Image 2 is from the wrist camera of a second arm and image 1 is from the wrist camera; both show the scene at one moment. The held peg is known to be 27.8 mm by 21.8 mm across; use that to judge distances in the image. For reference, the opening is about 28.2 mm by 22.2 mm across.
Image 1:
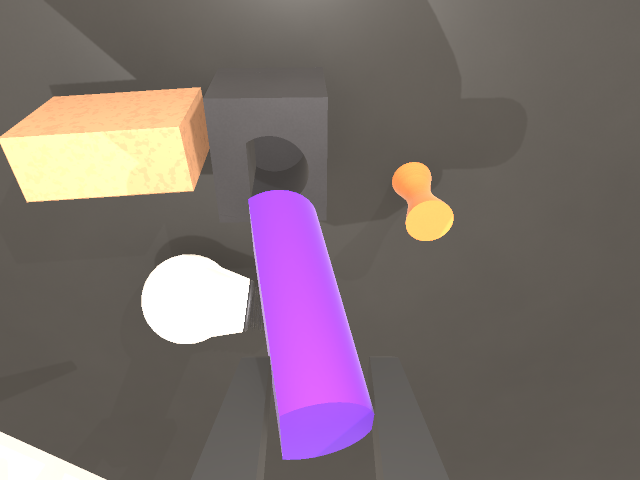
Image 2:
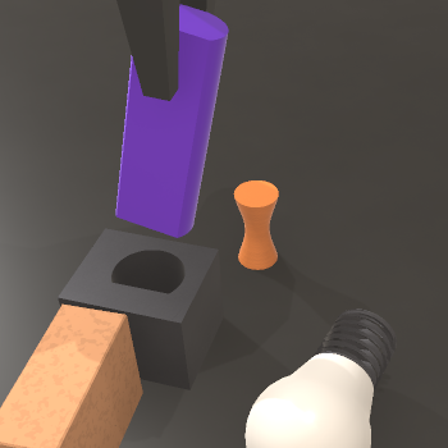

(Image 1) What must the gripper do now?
Swing the held peg's rear end 10° left and 10° closer to the camera, pivoting on its leading end. Move the held peg 3.1 mm left and 4.9 mm closer to the camera. Then slide it straight in.
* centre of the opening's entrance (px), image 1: (270,172)
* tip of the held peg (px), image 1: (275,223)
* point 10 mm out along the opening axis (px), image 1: (269,184)
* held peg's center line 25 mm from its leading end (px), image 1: (286,281)
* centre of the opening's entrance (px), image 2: (148,274)
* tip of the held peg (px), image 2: (155,216)
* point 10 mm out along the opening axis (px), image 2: (145,254)
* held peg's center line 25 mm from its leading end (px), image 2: (163,155)
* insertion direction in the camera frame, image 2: [0.00, 0.69, 0.72]
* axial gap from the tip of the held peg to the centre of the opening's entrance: 27.0 mm
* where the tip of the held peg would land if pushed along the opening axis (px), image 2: (163,272)
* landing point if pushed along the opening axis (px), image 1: (277,185)
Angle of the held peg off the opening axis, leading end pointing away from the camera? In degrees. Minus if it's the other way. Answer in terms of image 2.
-3
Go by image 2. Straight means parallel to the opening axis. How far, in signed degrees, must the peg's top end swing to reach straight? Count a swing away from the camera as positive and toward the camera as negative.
-3°
